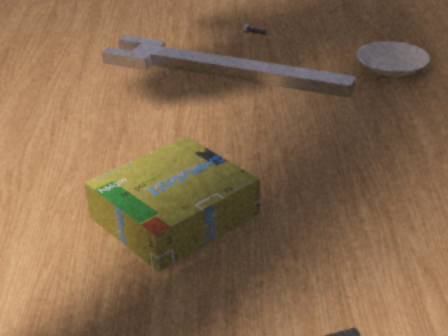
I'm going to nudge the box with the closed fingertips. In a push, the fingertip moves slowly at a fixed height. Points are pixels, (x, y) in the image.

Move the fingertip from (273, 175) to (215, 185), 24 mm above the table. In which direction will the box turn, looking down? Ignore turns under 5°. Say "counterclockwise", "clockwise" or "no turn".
no turn
